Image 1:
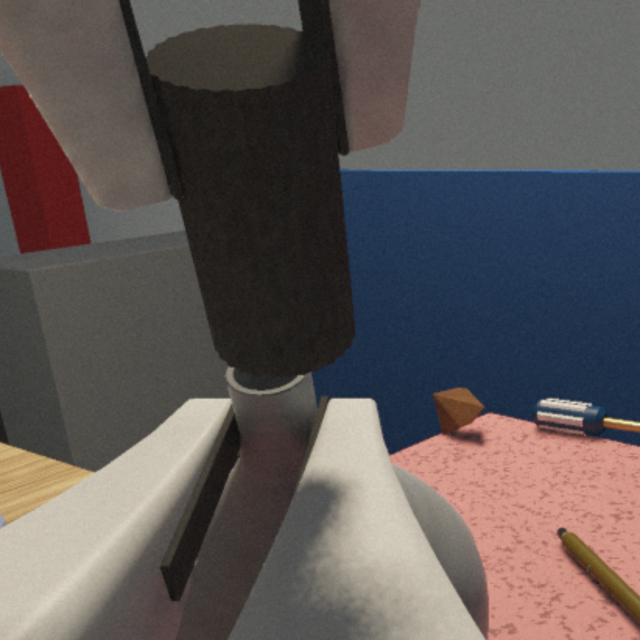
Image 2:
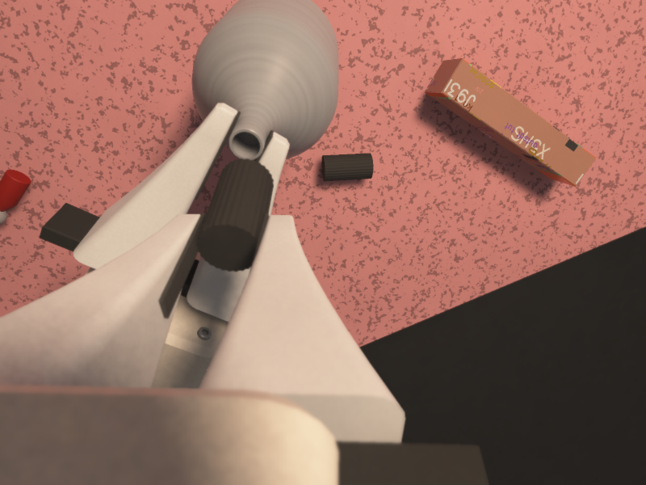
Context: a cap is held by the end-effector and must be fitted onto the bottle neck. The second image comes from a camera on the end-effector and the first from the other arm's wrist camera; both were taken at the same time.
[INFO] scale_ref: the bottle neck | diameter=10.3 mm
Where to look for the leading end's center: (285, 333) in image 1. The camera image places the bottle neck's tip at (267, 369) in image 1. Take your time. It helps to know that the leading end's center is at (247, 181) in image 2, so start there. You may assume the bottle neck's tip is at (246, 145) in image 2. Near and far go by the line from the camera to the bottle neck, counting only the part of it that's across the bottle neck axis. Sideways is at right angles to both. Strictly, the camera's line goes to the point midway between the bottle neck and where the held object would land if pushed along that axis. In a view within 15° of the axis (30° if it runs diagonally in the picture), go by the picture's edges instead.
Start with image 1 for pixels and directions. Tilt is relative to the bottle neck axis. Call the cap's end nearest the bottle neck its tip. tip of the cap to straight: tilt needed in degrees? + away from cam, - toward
-3°
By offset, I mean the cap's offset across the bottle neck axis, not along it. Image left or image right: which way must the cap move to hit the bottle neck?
Image left
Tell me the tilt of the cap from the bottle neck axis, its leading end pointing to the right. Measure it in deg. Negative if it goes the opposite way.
-1
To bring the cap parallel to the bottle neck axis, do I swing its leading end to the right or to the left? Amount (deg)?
right, 1°
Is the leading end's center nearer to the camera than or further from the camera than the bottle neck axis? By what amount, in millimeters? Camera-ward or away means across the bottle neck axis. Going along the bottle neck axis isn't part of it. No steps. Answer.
nearer, 6.7 mm
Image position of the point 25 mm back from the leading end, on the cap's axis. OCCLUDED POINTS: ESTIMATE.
(246, 105)
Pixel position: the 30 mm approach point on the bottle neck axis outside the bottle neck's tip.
(212, 122)
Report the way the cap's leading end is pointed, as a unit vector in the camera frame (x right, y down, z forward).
[-0.02, 0.69, 0.72]
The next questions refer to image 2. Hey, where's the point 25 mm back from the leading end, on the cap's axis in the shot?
(232, 237)
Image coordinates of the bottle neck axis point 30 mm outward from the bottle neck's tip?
(225, 200)
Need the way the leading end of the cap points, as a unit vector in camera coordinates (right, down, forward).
[0.01, -0.67, 0.74]
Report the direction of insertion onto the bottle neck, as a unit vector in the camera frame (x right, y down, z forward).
[0.02, -0.64, 0.77]
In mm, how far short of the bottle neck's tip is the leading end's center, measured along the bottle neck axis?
9.0 mm
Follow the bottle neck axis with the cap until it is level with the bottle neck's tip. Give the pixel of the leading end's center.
(252, 166)
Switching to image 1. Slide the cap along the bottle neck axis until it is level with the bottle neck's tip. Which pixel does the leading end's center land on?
(297, 397)
